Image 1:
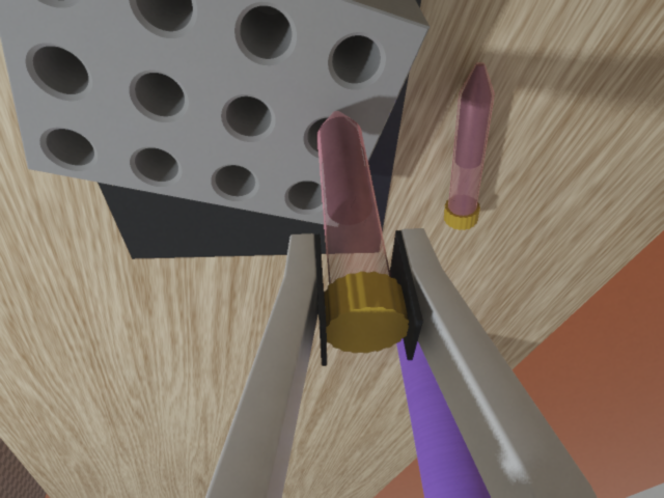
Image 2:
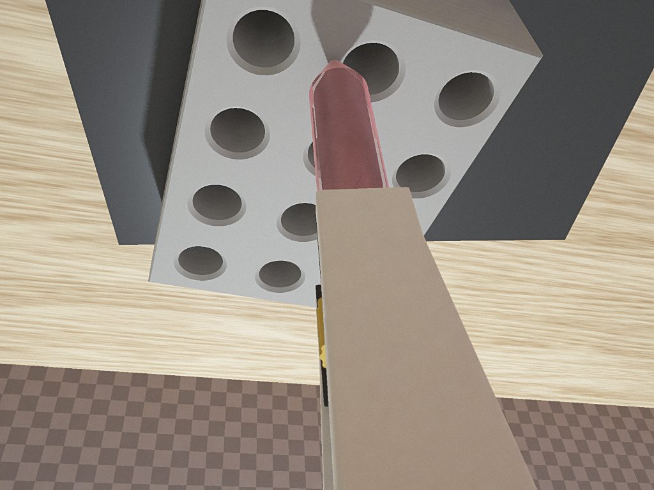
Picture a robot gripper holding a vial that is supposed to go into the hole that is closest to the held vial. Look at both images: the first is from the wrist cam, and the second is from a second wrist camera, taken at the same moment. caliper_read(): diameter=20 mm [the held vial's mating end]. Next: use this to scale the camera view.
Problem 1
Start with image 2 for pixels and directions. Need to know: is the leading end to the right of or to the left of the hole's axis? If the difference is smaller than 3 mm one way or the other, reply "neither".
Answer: left
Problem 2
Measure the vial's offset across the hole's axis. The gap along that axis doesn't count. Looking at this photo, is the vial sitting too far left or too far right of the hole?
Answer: It's sitting too far left.
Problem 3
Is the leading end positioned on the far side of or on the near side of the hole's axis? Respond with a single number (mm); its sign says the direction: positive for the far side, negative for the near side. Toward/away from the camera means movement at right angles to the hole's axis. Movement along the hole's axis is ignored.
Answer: -6.5
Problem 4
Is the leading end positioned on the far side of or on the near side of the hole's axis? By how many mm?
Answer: 6.5 mm to the near side
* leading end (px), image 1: (336, 115)
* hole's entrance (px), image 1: (328, 138)
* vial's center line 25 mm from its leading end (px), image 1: (341, 146)
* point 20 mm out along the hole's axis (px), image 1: (331, 163)
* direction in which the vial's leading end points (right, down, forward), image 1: [-0.07, -0.73, 0.68]
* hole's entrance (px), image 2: (370, 72)
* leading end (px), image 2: (334, 66)
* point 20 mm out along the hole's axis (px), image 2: (378, 104)
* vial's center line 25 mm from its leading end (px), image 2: (340, 106)
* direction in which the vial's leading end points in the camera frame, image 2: [-0.07, -0.73, 0.68]
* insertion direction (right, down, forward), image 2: [-0.07, -0.73, 0.68]
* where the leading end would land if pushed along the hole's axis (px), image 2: (334, 64)
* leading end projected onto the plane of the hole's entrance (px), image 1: (336, 114)
